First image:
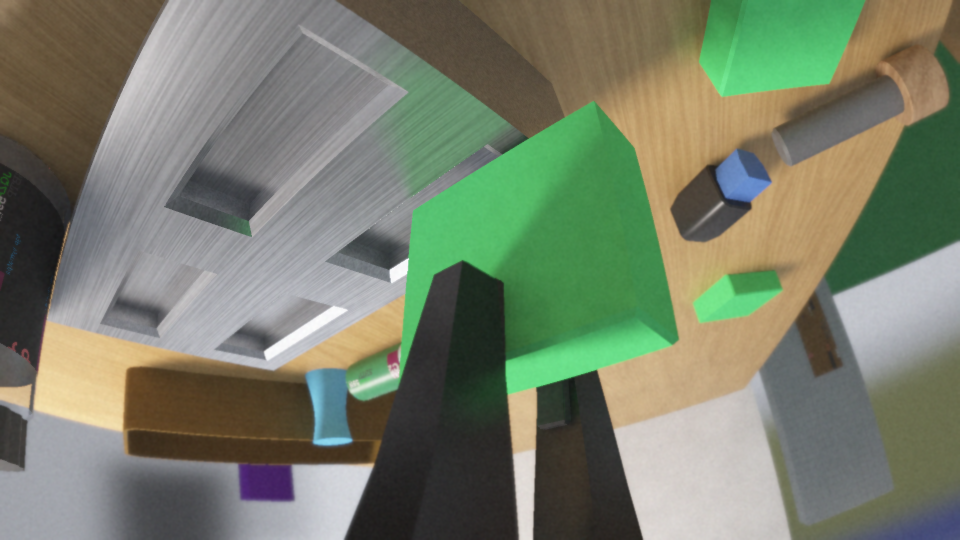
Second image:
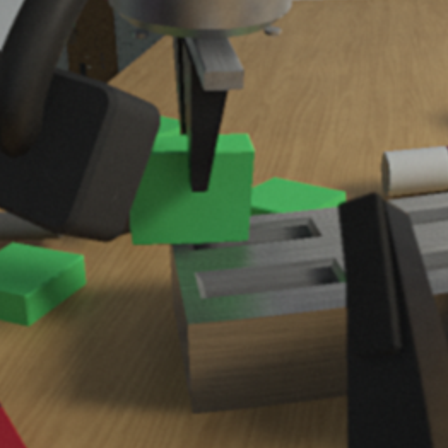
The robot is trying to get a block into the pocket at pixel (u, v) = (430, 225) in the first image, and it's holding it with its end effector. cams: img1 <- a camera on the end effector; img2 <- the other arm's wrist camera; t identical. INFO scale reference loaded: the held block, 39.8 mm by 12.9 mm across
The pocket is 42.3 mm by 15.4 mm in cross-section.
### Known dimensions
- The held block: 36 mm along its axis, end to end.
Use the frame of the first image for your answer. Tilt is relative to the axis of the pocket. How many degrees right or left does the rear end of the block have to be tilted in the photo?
9° right.
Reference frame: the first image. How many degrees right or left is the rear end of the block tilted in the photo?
9° left.
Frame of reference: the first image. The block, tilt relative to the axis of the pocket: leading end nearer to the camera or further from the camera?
further
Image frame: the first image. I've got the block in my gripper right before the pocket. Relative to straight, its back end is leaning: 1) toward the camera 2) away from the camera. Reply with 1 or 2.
1
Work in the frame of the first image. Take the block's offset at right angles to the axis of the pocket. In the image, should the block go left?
Yes
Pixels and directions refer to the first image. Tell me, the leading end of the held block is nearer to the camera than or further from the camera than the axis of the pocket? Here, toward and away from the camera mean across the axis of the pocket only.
nearer
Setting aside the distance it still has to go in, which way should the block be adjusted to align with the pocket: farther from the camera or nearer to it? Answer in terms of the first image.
Farther
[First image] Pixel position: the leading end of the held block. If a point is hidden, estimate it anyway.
[517, 176]
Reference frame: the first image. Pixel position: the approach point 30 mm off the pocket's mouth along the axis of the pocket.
[451, 369]
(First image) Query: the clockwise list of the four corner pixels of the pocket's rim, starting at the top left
[337, 260], [485, 155], [536, 188], [390, 277]
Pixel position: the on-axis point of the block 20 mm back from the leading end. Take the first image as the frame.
[522, 273]
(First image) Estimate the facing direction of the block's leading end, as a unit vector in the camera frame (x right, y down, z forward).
[0.00, -0.85, 0.53]
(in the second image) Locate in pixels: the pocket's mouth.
[252, 233]
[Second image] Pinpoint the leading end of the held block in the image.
[188, 234]
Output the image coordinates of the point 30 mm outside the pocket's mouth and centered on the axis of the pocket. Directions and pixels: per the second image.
[249, 153]
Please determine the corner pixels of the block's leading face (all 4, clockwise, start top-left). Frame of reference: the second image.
[132, 228], [239, 224], [245, 241], [134, 245]
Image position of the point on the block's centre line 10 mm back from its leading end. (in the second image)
[189, 210]
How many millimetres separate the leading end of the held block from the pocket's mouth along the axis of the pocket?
2.5 mm
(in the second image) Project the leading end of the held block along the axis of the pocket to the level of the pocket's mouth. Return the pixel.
[188, 241]
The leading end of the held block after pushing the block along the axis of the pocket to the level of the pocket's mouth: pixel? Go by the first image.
[514, 165]
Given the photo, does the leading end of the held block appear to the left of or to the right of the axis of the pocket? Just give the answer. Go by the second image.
left
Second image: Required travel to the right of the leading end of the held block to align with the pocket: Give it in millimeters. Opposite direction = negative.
22.4
